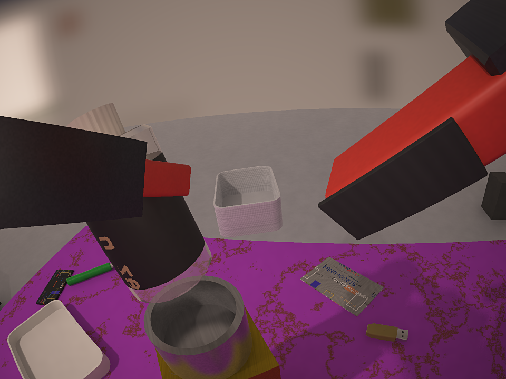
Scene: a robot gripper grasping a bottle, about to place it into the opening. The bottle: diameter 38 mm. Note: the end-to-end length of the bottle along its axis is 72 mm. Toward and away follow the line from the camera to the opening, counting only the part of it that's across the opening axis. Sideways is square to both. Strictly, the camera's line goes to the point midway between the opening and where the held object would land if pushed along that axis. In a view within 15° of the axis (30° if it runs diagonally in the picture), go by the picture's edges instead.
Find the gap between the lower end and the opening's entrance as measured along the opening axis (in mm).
23.5 mm
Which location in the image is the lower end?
[173, 274]
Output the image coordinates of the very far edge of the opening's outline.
[180, 284]
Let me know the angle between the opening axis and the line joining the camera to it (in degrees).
42°
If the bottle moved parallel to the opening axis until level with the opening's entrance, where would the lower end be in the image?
[187, 309]
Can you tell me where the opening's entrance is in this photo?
[192, 311]
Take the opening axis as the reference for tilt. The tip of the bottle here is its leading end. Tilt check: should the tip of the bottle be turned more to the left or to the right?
left
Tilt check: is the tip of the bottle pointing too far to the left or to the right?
right
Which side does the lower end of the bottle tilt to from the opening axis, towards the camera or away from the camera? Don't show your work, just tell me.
Towards
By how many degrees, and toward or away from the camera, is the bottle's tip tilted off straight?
10 degrees, toward the camera.
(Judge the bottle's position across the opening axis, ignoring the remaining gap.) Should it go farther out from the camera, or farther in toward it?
Farther in toward the camera, 2.3 mm.
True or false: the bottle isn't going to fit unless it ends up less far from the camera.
True
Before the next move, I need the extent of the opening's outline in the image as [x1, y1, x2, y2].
[150, 280, 236, 348]
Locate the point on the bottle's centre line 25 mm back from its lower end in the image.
[144, 226]
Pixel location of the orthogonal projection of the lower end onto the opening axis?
[177, 276]
